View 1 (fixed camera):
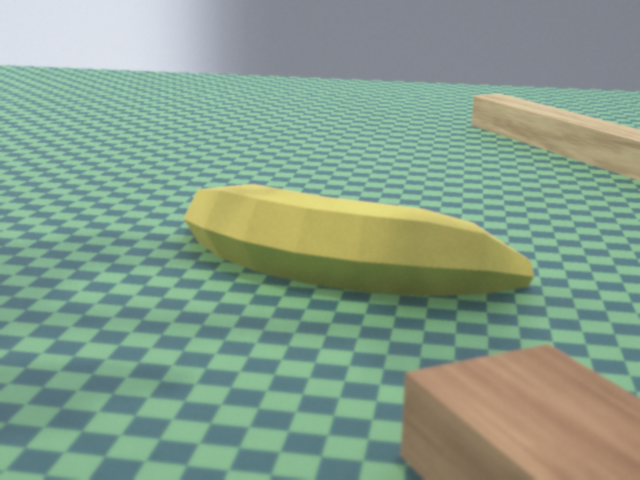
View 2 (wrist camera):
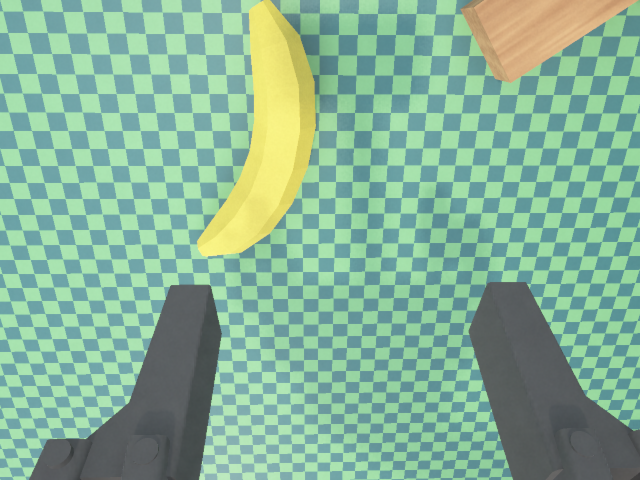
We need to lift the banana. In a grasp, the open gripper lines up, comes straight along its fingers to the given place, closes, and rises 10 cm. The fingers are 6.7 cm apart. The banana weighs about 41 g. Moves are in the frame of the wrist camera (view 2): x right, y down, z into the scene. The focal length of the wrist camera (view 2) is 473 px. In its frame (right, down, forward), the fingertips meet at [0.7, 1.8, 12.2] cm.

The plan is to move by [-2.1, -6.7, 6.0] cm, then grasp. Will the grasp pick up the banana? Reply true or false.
false

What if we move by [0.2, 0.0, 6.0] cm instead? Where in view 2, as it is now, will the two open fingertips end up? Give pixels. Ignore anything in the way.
[255, 287] and [429, 286]

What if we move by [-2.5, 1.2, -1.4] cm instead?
[91, 373] and [386, 369]

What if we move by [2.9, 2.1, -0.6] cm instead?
[332, 402] and [605, 398]

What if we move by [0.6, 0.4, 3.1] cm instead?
[256, 309] and [463, 307]

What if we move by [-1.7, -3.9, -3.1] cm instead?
[90, 131] and [440, 131]

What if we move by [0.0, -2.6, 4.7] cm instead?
[245, 218] and [433, 217]

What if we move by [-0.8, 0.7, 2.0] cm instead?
[205, 323] and [428, 321]

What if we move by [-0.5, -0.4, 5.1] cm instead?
[232, 277] and [416, 276]
